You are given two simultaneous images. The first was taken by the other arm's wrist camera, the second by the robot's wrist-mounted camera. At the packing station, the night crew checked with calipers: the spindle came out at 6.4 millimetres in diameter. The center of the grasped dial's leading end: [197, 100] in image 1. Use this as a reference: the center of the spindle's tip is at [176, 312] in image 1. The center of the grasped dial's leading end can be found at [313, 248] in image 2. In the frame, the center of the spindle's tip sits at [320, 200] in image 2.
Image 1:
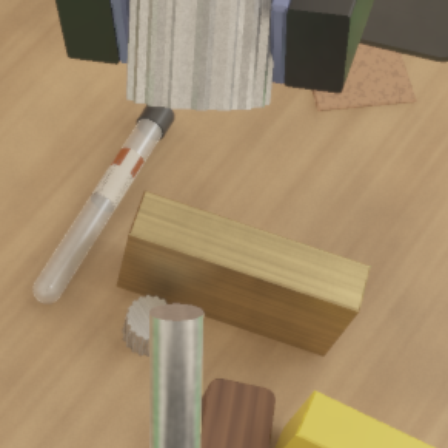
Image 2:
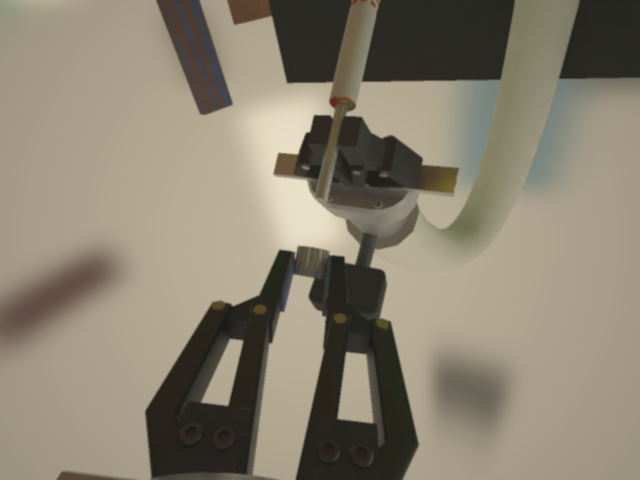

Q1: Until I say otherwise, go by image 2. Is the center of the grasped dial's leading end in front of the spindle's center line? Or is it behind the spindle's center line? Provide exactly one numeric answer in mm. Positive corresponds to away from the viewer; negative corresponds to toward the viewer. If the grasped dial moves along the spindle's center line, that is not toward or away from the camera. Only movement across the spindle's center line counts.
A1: -1.2
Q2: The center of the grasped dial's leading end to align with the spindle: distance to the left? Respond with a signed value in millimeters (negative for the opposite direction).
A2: 1.8
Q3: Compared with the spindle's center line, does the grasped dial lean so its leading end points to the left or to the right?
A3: left
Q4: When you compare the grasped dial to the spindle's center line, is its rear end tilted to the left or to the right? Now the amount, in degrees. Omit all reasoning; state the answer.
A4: 3 deg right
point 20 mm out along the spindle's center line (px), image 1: [178, 139]
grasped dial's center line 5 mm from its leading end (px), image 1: [200, 52]
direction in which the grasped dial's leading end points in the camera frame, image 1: [-0.03, 0.92, 0.38]
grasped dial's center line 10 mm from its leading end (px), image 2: [310, 269]
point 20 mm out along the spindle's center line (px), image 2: [311, 239]
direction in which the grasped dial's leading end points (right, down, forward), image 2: [0.17, -0.98, 0.11]
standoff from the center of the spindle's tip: 24.1 mm
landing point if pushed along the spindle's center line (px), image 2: [324, 200]
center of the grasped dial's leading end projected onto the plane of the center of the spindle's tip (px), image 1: [194, 310]
